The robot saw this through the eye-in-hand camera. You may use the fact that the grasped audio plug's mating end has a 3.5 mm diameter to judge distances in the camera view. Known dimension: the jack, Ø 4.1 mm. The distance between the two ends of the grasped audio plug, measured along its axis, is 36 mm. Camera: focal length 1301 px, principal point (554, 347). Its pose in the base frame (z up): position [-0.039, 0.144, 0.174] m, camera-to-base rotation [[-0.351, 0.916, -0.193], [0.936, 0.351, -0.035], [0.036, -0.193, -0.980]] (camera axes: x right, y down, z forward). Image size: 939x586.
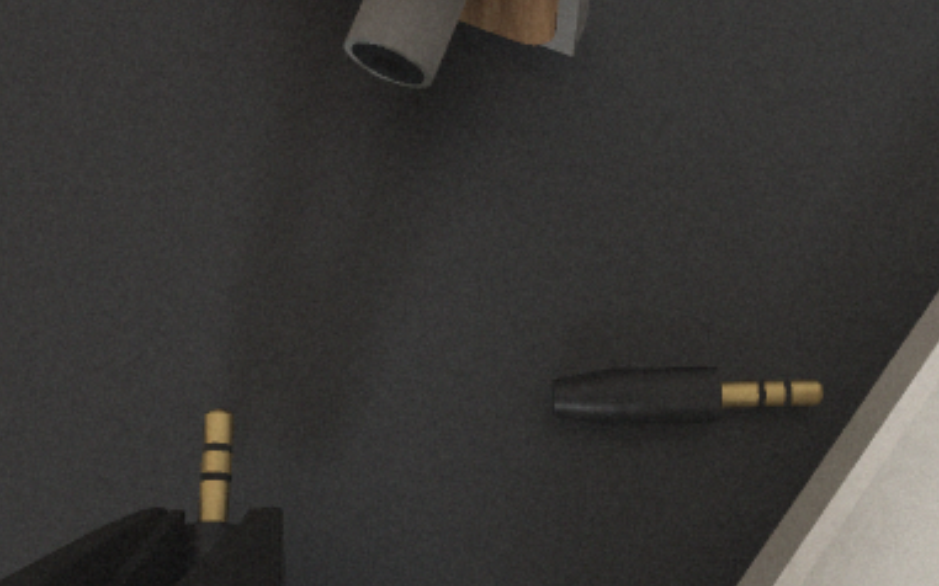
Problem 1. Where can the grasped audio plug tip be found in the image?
(219, 411)
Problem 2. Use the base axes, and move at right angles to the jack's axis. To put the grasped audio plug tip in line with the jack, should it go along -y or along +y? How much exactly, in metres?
+y, 0.002 m
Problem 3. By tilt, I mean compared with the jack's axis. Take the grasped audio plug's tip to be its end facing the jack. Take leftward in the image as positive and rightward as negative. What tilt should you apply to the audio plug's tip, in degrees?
-19°
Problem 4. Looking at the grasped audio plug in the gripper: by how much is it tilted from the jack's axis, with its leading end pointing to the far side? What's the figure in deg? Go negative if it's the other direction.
12
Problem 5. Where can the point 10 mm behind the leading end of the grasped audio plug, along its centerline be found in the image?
(214, 493)
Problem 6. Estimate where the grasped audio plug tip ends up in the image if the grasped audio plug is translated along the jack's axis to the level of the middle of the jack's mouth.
(373, 58)
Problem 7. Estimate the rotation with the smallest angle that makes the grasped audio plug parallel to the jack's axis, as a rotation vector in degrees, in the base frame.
[0, 7, -21]
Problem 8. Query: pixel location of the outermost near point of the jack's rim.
(390, 58)
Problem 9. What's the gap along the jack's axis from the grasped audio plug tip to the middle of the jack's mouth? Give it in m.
0.049 m
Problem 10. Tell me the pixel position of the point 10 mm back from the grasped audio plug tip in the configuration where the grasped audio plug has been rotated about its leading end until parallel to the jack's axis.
(186, 489)
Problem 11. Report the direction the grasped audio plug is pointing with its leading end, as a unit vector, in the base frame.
[-0.93, -0.36, -0.11]
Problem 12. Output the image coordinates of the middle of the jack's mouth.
(388, 63)
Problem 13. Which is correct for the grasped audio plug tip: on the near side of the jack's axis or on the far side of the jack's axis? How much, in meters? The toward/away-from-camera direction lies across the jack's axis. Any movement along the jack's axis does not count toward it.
far side, 0.001 m
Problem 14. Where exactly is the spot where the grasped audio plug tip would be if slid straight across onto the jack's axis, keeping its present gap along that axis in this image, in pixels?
(235, 417)
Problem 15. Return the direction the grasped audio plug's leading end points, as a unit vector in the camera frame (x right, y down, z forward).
[-0.02, -0.95, 0.30]
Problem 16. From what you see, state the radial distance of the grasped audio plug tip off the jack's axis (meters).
0.002 m
